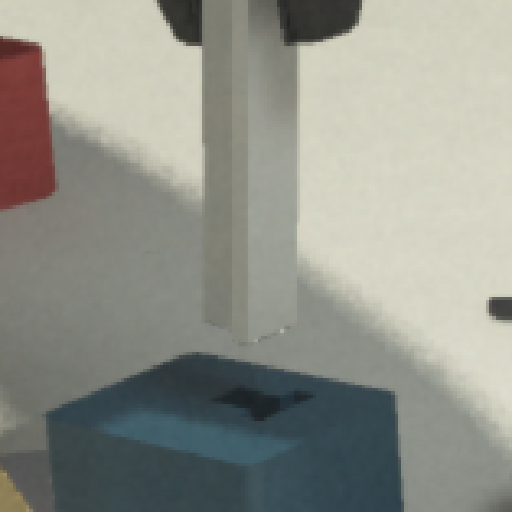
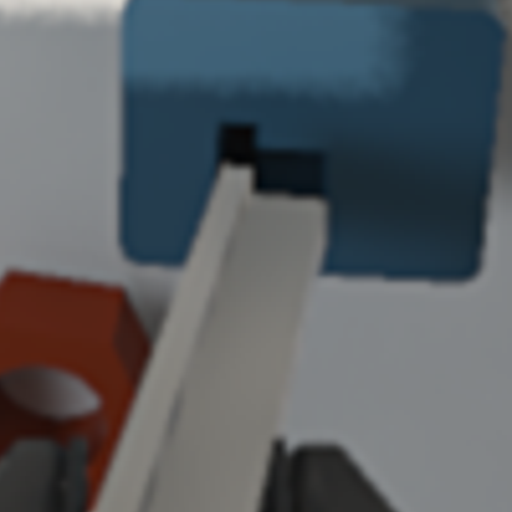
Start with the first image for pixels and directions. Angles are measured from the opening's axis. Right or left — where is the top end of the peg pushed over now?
It is pushed over to the right.

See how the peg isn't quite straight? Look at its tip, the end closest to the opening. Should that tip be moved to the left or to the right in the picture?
Right

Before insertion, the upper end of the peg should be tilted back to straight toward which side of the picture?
Left

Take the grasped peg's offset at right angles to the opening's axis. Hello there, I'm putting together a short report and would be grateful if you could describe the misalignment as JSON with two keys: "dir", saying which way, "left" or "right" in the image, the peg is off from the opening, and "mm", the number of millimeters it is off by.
{"dir": "left", "mm": 1}

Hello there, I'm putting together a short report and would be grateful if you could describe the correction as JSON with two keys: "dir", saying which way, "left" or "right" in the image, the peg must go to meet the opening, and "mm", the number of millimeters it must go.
{"dir": "right", "mm": 1}

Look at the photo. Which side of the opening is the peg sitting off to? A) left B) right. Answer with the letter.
A

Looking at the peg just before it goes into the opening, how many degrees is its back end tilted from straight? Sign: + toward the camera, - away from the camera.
+4°

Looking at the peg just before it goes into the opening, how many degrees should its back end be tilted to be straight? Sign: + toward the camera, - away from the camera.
-4°

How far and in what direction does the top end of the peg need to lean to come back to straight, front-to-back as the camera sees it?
4° away from the camera
